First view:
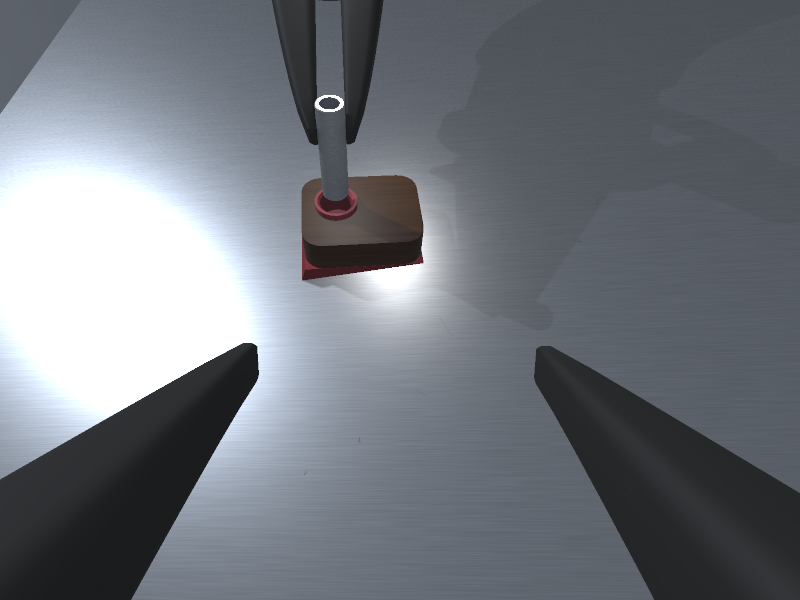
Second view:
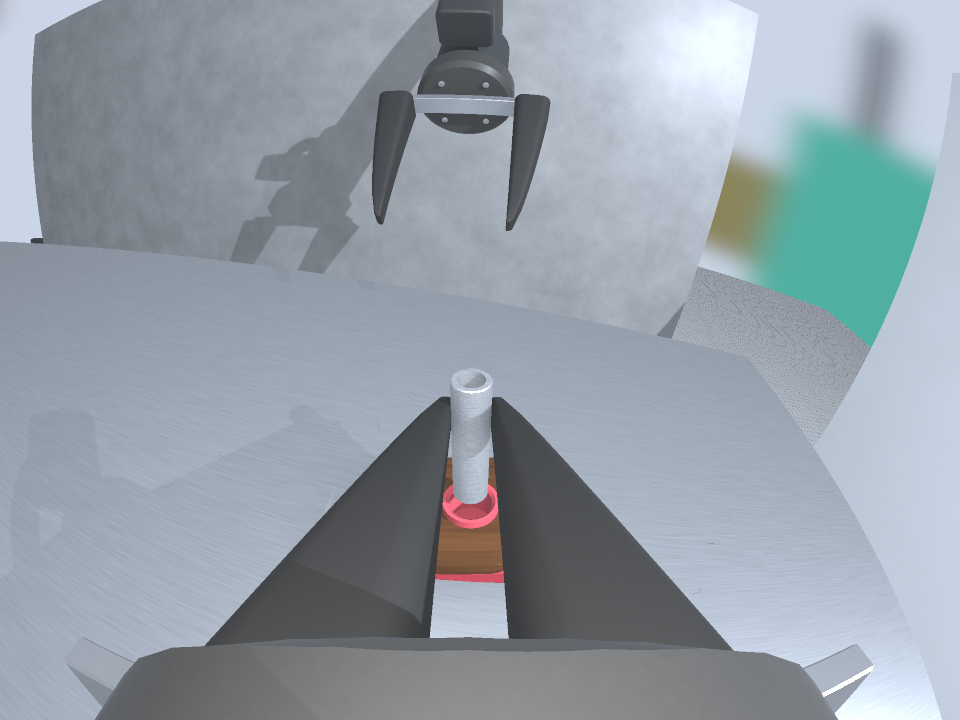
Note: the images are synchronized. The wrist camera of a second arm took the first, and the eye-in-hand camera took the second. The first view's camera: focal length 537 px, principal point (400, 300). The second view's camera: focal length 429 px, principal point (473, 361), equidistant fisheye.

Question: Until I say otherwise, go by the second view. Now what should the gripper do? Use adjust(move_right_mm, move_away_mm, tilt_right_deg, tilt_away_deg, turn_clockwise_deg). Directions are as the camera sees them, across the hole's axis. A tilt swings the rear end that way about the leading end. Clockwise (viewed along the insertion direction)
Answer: adjust(0.2, 0.1, 0, 0, 0)
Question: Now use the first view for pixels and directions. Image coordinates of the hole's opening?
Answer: (336, 200)
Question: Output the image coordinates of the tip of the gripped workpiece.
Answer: (335, 191)
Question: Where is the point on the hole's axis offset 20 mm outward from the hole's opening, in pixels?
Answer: (334, 172)
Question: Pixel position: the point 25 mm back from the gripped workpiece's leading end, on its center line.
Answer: (333, 155)
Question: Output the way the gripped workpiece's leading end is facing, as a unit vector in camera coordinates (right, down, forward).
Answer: [-0.04, 0.58, 0.81]
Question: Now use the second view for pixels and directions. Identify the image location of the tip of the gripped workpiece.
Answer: (470, 491)
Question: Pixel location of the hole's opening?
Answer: (470, 500)
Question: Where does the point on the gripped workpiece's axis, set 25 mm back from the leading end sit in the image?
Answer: (470, 447)
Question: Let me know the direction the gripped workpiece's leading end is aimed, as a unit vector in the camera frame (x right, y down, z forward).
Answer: [-0.01, 0.85, 0.53]
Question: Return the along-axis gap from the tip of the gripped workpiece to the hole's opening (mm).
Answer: 6.2 mm
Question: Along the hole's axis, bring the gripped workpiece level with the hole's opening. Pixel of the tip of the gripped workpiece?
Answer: (470, 500)
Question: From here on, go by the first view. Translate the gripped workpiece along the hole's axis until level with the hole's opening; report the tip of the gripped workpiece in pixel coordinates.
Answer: (336, 200)
